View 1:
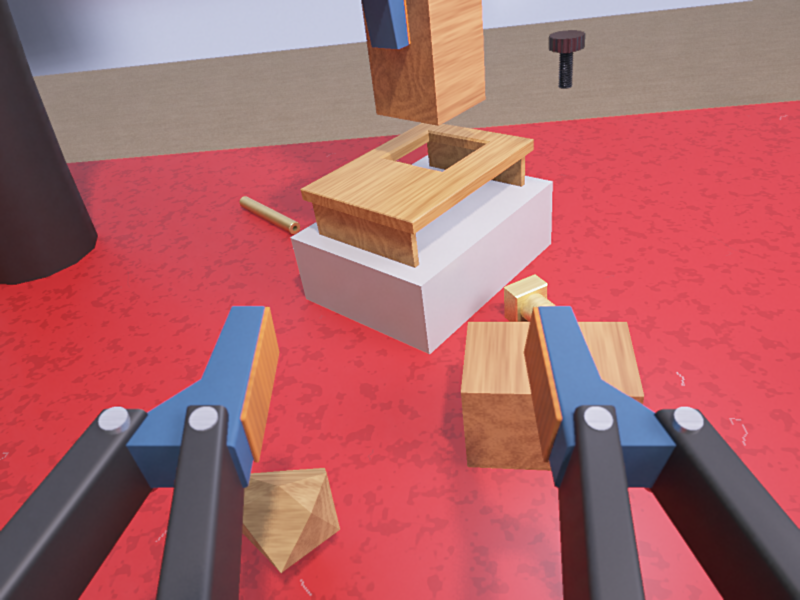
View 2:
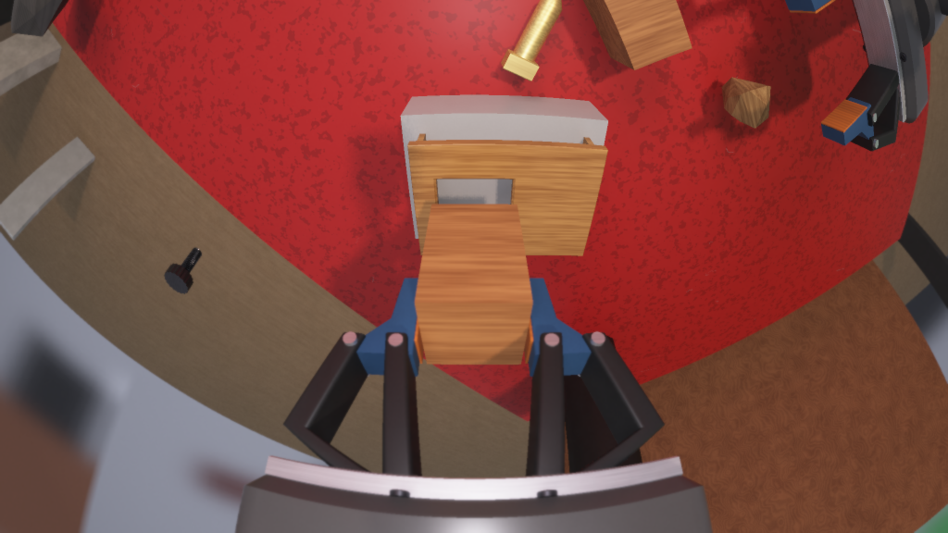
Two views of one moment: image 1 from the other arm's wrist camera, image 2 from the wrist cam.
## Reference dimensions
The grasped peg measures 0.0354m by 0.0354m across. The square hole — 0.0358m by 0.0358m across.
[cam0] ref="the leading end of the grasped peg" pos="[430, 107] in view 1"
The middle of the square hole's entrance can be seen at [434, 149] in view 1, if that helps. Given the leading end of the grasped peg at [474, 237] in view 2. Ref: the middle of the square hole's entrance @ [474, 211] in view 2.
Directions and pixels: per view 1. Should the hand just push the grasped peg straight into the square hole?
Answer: Yes. It's lined up and straight, so slide it straight in.
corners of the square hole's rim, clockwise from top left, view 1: [381, 157], [428, 131], [487, 141], [442, 170]
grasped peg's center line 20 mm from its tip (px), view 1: [427, 61]
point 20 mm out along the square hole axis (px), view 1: [430, 107]
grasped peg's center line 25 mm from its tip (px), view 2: [474, 277]
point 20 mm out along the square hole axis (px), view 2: [474, 237]
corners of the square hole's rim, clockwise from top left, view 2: [435, 180], [513, 180], [508, 240], [440, 240]
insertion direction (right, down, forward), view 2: [0.00, -0.70, 0.72]
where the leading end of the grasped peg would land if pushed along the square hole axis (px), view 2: [474, 211]
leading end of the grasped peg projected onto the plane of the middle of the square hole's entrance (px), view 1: [434, 149]
